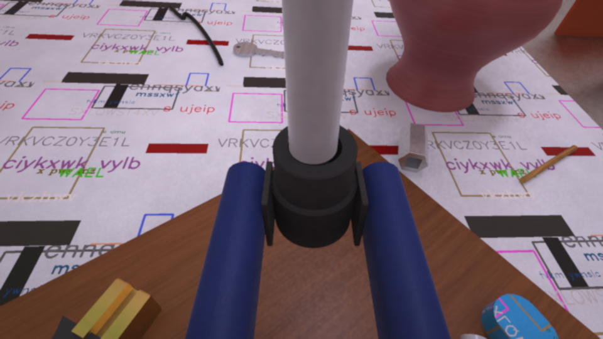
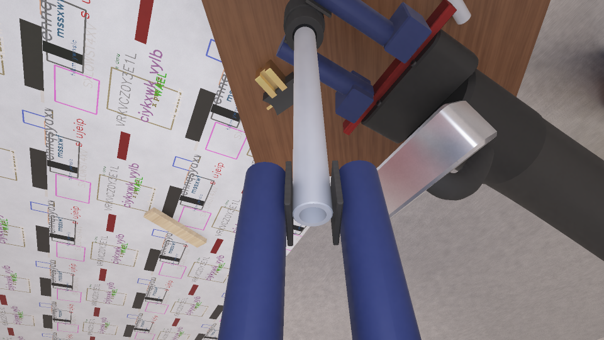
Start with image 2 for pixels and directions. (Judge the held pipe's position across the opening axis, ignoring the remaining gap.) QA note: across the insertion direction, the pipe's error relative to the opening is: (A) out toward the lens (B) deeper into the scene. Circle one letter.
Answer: B

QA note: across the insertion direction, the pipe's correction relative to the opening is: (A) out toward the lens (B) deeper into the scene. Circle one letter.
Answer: A

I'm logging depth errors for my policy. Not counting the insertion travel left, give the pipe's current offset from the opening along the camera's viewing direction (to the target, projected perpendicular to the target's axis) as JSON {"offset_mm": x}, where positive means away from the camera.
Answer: {"offset_mm": 0.7}
